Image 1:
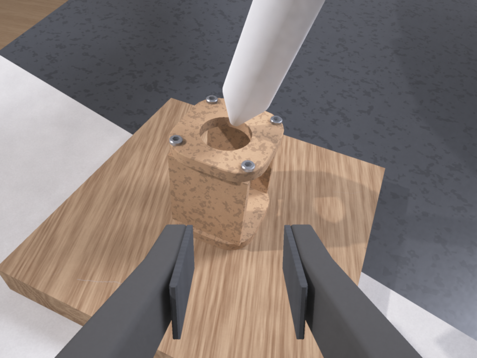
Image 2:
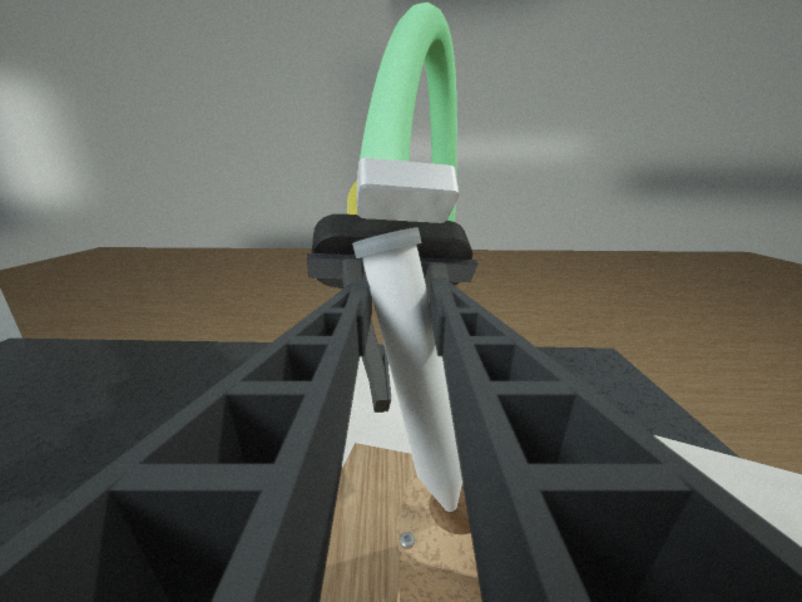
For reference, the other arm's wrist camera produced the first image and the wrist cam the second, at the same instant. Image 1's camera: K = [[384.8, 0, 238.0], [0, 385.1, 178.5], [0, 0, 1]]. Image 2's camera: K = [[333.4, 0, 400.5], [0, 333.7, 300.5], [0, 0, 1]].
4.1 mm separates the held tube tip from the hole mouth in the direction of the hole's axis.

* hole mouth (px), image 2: (456, 506)

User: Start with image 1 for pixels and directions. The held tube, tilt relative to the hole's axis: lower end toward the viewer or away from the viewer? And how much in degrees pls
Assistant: away, 14 degrees

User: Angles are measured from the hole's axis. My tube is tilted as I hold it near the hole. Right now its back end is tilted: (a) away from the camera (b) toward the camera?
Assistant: b
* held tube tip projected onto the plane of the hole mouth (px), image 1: (234, 129)
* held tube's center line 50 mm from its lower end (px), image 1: (279, 20)
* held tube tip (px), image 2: (450, 506)
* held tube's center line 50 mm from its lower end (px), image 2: (420, 382)
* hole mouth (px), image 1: (226, 133)
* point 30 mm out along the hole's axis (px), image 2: (461, 446)

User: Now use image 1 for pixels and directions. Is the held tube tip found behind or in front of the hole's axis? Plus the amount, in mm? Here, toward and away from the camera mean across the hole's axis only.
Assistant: behind, 2.8 mm

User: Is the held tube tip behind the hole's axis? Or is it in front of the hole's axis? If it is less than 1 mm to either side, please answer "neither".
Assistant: behind
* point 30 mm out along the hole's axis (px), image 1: (230, 66)
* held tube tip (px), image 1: (235, 121)

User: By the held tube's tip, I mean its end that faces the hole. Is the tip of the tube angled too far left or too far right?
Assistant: Too far left
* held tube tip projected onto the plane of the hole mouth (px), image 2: (450, 514)

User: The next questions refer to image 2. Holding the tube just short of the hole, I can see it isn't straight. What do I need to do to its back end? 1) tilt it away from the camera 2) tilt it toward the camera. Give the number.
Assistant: 2
